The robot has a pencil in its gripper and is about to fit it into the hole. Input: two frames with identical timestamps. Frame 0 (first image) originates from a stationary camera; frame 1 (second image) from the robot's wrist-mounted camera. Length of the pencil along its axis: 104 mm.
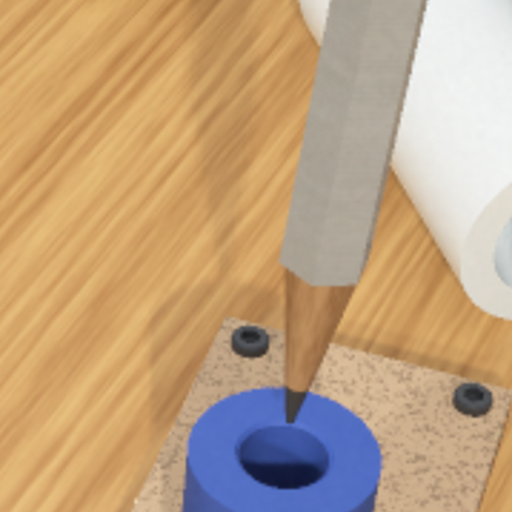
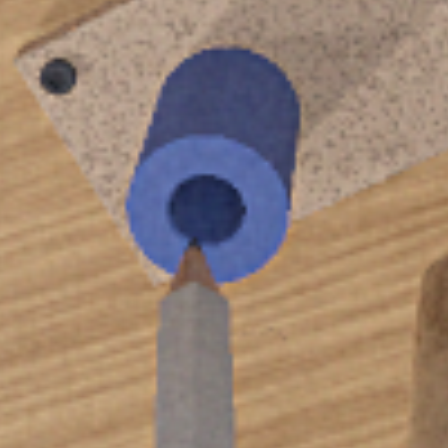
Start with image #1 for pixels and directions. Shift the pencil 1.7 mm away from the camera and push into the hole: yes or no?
No. Swing the pencil's back end 3.4 deg left and 4.8 deg towards the camera, pivoting on its leading end. Then make that move, and guide it straight in.
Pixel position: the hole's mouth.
(284, 453)
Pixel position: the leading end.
(289, 421)
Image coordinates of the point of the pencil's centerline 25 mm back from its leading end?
(327, 244)
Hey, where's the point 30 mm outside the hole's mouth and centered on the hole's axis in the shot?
(311, 258)
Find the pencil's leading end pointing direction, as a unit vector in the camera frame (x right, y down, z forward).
[-0.13, 0.75, 0.65]
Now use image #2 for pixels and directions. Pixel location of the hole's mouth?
(207, 211)
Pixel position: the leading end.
(193, 240)
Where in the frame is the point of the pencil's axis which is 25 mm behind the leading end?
(194, 326)
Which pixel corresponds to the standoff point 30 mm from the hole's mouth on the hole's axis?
(185, 311)
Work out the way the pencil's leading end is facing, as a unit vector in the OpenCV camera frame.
[0.01, -0.40, 0.92]
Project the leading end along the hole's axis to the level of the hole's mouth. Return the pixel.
(198, 218)
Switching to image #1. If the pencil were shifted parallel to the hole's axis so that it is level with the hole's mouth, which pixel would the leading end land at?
(284, 463)
